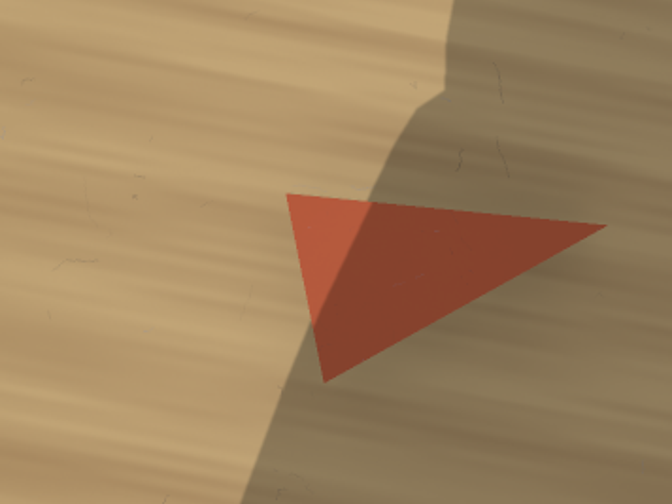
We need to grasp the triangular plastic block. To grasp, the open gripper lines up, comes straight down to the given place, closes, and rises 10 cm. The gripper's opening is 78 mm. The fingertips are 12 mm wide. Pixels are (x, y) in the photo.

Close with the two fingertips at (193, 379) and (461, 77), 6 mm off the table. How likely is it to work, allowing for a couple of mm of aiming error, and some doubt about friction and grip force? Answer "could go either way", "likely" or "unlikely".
could go either way
